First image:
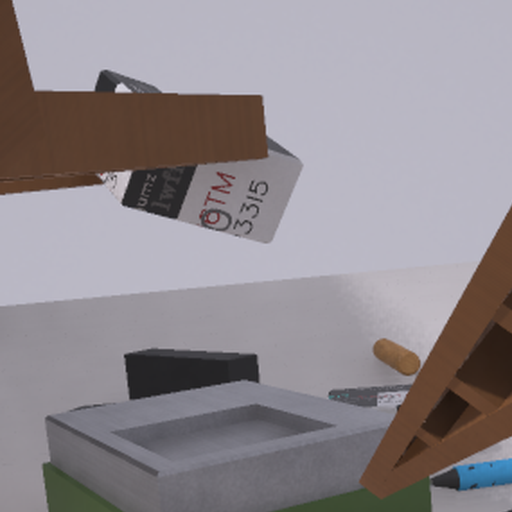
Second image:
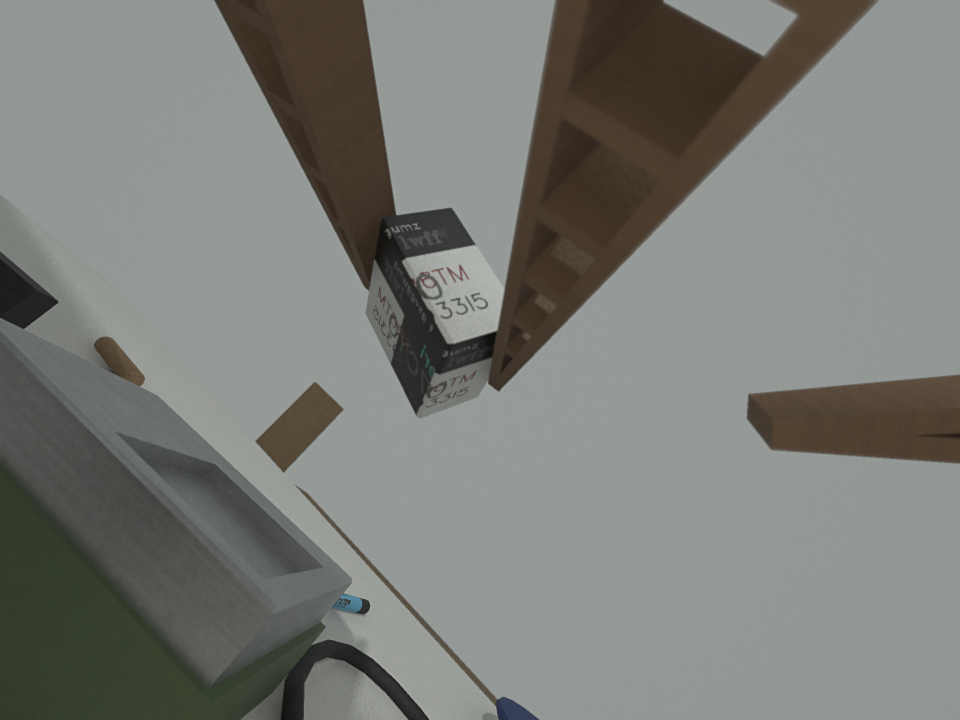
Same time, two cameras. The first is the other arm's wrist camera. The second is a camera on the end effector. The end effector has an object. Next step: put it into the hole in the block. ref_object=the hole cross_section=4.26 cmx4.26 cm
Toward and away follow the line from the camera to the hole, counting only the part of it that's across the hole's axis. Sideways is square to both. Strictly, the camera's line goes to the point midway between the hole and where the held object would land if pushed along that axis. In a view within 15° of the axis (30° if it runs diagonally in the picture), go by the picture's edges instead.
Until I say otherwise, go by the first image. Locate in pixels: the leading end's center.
x=170, y=197
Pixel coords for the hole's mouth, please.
x=219, y=429
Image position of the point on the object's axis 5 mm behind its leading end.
x=177, y=177
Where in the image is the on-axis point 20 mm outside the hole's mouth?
x=210, y=349
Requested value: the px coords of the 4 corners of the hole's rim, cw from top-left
x=109, y=432, x=256, y=403, x=338, y=425, x=172, y=461
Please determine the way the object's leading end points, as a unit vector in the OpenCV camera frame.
[-0.37, 0.86, 0.35]
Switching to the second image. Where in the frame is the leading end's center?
x=399, y=325
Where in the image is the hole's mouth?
x=234, y=509
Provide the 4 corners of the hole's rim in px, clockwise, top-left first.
x=114, y=431, x=215, y=464, x=324, y=567, x=264, y=579
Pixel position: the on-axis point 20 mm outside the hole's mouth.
x=298, y=442
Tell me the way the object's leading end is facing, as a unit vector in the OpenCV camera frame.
[-0.83, 0.27, -0.48]
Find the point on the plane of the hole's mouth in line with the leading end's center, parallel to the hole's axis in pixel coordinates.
x=222, y=507
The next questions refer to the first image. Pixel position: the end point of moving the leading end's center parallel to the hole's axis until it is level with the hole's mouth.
x=196, y=433
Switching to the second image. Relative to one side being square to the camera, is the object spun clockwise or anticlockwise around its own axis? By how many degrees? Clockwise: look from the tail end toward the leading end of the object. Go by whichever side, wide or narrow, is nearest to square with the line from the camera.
Clockwise, 31 deg
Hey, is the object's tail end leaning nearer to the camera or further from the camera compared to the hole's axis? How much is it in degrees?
Further, 10 deg
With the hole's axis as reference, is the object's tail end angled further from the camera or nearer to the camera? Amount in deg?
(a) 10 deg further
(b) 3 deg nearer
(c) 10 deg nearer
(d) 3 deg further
a
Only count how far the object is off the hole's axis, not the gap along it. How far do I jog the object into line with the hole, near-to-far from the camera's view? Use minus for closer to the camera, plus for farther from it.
+5.9 mm
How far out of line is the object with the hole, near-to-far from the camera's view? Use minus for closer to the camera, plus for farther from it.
-5.9 mm
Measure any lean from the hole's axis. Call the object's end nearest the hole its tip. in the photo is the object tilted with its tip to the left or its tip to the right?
left
